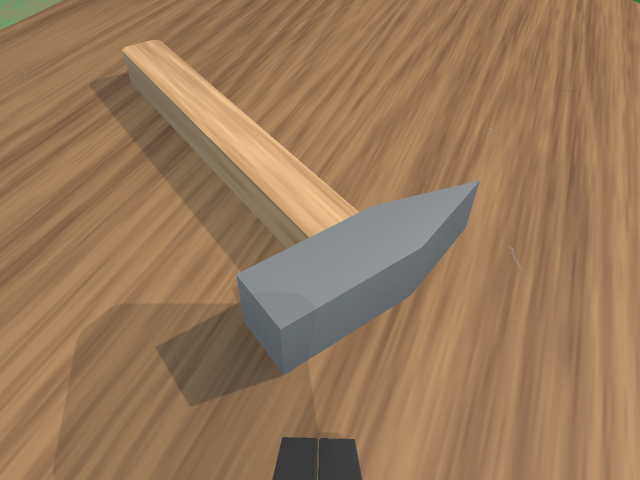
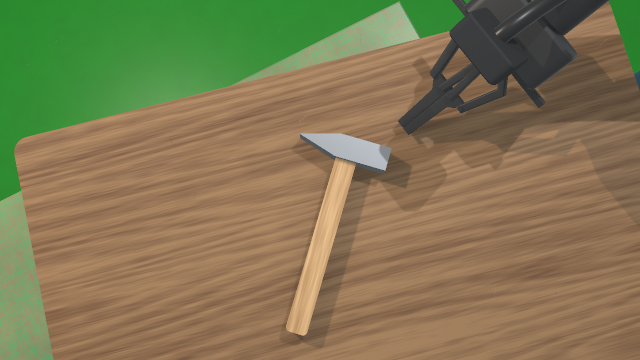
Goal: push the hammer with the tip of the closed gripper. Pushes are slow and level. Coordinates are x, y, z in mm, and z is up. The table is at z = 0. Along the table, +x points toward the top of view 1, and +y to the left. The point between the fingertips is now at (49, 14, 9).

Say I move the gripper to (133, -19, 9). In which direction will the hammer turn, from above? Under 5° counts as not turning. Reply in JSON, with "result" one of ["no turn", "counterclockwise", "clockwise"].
{"result": "counterclockwise"}

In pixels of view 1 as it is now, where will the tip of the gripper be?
(411, 216)

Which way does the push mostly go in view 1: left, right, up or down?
up

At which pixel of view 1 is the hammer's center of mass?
(337, 250)

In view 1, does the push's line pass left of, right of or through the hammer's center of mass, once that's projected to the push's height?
Right of it
